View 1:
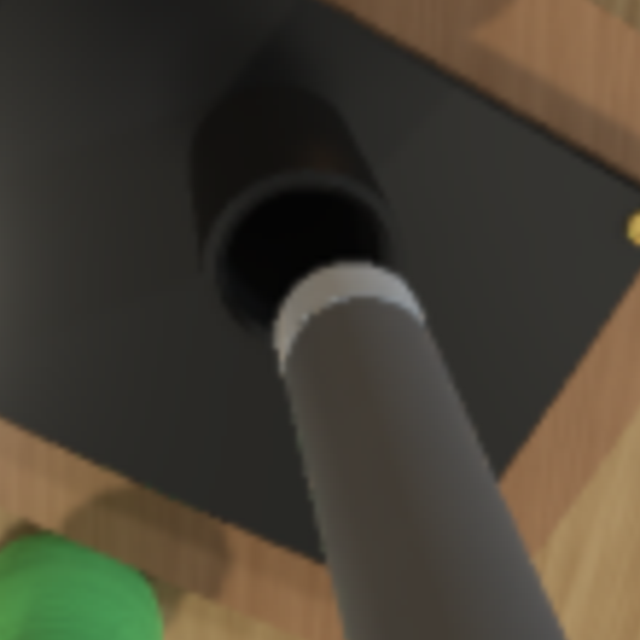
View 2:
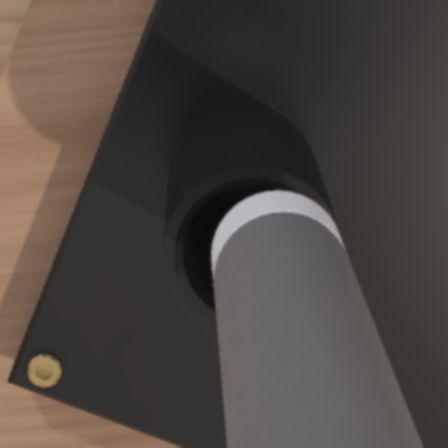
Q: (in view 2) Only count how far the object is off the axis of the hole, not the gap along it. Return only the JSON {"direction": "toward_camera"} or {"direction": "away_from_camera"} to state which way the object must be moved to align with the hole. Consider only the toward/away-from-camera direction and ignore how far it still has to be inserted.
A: {"direction": "away_from_camera"}
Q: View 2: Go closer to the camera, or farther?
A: Farther.
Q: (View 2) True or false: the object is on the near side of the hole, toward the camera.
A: True
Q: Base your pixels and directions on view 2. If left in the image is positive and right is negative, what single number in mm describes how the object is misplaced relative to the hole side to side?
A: -3 mm
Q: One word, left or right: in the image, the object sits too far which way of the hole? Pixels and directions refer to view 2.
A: right
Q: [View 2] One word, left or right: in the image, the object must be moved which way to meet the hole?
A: left
